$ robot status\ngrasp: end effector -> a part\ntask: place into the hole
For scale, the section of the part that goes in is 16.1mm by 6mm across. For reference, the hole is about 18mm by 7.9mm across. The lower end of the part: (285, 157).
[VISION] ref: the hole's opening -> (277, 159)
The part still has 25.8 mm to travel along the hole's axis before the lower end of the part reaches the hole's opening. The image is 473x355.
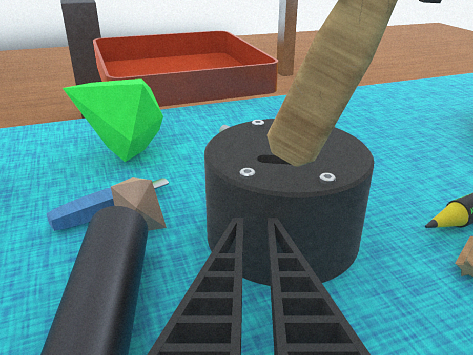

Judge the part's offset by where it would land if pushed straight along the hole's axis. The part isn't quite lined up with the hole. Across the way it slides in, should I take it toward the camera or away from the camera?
away
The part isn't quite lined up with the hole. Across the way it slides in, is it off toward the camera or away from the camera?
toward
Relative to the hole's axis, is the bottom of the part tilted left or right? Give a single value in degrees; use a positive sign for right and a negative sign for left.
-22
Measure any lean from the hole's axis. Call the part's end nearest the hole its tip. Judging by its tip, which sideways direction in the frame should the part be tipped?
Right
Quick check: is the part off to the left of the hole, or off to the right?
It's off to the right.
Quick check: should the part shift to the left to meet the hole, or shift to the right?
It should shift to the left.
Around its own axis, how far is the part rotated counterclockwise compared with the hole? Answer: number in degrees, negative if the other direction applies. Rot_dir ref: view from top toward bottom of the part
-15
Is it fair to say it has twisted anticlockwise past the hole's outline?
No
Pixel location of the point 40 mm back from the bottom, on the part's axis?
(352, 31)
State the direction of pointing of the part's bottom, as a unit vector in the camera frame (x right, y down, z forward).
[-0.39, 0.79, 0.47]
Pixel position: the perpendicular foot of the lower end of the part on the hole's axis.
(280, 102)
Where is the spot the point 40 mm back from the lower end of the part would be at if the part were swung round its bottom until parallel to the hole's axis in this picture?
(294, 18)
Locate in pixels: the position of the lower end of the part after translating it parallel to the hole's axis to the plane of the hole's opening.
(280, 227)
